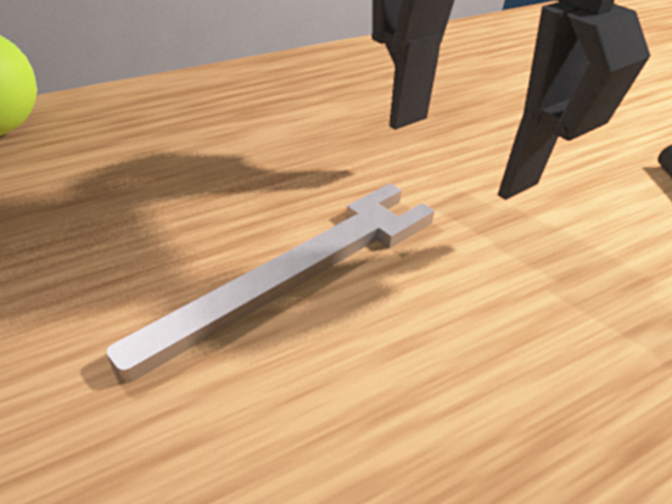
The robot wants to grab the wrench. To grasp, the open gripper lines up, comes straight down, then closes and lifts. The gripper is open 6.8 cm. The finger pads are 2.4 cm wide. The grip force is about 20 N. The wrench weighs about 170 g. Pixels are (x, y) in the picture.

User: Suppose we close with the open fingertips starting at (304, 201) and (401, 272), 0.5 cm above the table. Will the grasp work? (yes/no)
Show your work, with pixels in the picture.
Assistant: Way in: clear.
The fingers overlap it by 0.4 cm from their tips.
Width at the pads: 1.3 cm
Once gripped, the pads press on it head-on.
Weight: about 170 g
Center of mass: (300, 264), 3.5 cm horizontally from the middle of where it's gripped
The pads can hold that.
Answer: yes
